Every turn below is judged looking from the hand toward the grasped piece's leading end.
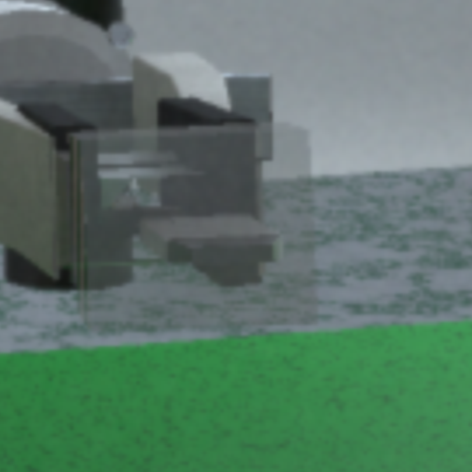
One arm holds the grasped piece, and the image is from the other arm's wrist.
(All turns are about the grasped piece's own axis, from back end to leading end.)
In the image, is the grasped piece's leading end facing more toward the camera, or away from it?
Toward
